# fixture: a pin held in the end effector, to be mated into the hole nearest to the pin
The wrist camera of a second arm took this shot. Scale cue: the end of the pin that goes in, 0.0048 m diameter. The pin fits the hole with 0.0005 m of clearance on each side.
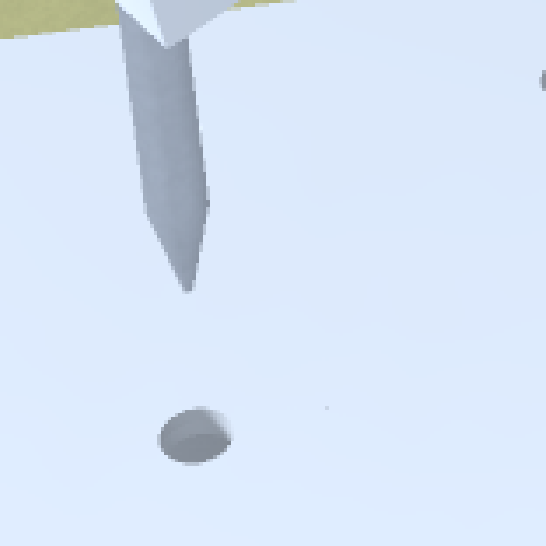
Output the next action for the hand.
Tilt the pin's tail end 15° closer to the camera, pivoting on its leading end. Move the pin 1.2 mm left and 0.6 mm closer to the camera. Then guide it straight in.
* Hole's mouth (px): (196, 435)
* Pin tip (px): (188, 289)
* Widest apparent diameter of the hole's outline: 75 px
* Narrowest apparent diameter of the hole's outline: 54 px
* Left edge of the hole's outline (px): (159, 442)
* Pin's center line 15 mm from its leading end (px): (165, 113)
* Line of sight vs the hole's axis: 43°
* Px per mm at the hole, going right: 13.0
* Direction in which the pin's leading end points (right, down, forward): [0.05, 0.91, 0.40]
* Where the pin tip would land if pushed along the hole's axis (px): (210, 427)
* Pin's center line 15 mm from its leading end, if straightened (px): (165, 144)
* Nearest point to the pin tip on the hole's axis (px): (174, 298)
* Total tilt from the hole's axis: 15°
